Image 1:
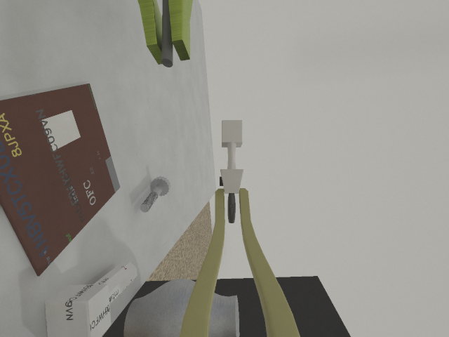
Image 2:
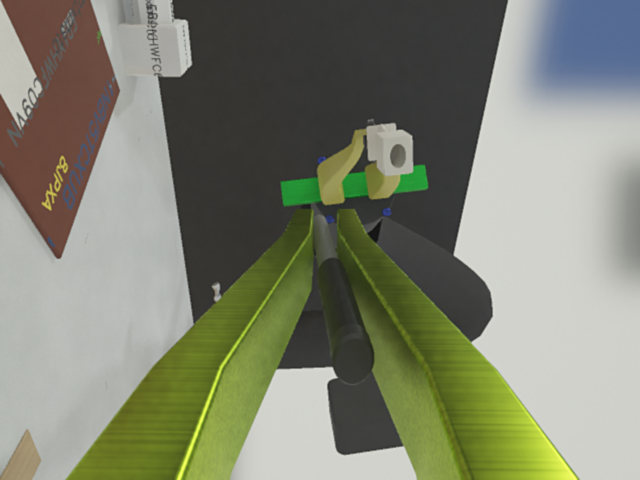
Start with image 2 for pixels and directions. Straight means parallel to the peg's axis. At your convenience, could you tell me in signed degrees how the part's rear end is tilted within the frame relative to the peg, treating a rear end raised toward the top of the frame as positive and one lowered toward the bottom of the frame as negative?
+2°

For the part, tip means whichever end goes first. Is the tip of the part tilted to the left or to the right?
The tip is tilted to the right.

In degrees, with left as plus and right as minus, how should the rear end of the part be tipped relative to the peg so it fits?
-2°

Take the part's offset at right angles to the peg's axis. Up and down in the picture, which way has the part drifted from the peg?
Up

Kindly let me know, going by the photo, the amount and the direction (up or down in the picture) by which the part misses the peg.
Up, 16 mm

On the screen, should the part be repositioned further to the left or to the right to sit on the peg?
It should be repositioned further to the left.

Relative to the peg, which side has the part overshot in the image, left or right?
Right

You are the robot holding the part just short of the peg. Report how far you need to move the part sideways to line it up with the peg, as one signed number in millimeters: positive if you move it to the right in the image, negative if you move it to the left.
-29 mm
